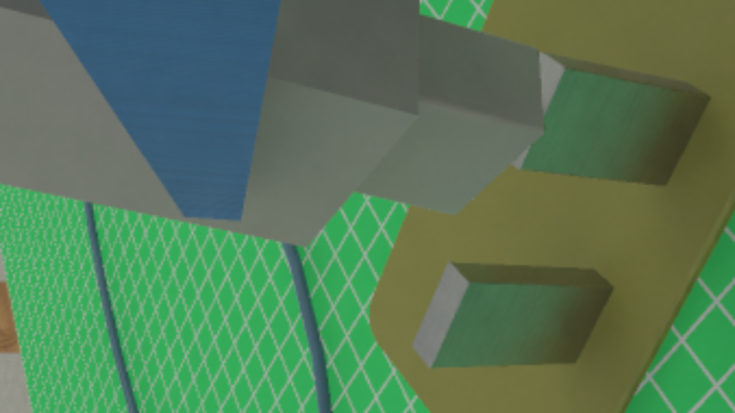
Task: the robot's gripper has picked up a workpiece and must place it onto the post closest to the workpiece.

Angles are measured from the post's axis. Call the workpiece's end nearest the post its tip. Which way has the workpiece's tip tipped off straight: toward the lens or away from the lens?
Toward the lens, by 16.1°.

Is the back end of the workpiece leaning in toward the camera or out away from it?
away

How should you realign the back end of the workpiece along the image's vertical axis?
Tilt it down

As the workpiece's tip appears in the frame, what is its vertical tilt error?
Tip tilted down

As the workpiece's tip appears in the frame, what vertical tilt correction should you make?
Tip tilted up

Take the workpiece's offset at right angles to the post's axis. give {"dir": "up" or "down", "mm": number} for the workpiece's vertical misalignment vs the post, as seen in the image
{"dir": "down", "mm": 4.5}

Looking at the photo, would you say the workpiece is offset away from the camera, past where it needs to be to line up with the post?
No

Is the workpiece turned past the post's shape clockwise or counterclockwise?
clockwise

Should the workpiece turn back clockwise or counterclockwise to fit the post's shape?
counterclockwise
